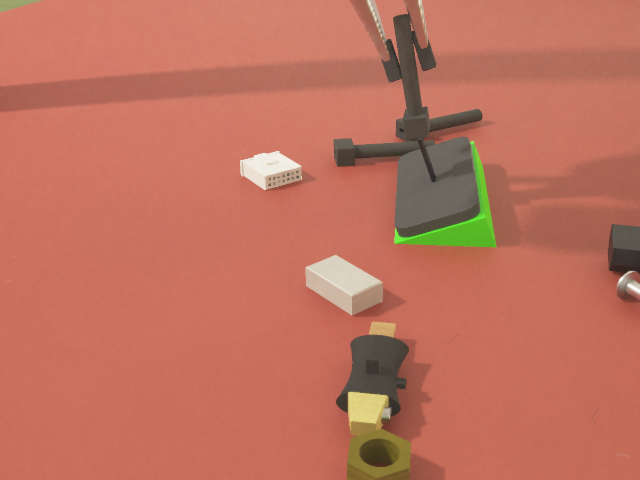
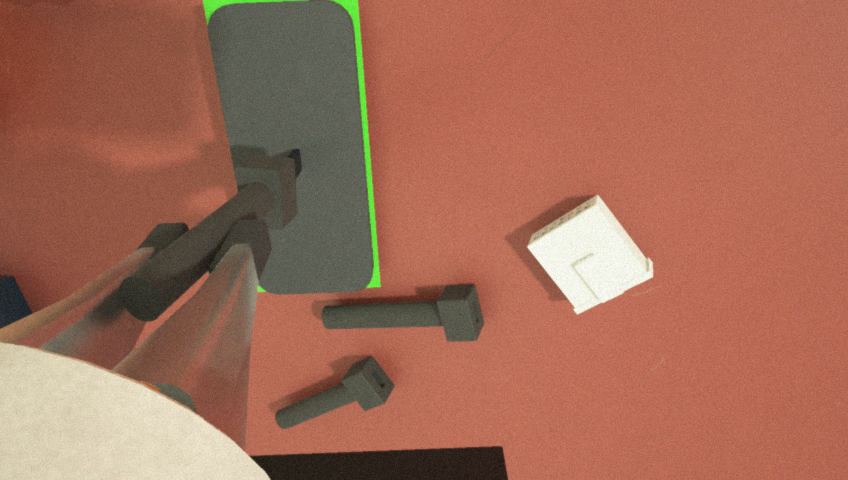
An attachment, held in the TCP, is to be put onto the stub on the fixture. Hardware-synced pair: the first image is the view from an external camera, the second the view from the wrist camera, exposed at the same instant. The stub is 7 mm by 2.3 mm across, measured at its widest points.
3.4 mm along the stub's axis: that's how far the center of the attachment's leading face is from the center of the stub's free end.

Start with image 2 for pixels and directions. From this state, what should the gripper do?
Tilt the attachment's rear end 10° to the right, pivoting on its leading end. Turn it 5° anticlockwise, as seen from its rear end. Move the attachment 1.2 mm toward the bottom of the picture. Then guide it straight on.

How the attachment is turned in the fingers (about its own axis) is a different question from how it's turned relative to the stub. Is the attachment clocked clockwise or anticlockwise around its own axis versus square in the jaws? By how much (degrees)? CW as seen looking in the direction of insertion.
Clockwise, 5°

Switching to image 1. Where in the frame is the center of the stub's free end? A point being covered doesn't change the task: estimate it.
[419, 137]

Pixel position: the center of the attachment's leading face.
[418, 132]

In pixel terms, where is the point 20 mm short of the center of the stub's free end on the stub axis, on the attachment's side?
[407, 102]

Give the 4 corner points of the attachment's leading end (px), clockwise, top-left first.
[408, 128], [430, 125], [428, 137], [405, 140]

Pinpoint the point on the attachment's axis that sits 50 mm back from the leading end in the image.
[403, 36]

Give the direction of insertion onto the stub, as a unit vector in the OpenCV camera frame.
[0.36, 0.84, 0.41]

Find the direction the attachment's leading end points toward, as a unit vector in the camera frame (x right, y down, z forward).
[0.19, 0.87, 0.45]

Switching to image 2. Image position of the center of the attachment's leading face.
[276, 185]

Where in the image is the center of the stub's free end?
[280, 185]

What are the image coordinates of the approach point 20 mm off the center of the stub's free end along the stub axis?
[262, 212]

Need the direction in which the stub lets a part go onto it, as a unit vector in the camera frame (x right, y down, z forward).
[-0.02, -0.43, 0.90]

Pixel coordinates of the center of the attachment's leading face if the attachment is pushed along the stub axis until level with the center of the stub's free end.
[278, 181]

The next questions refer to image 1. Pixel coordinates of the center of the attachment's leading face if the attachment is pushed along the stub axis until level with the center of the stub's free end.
[420, 138]
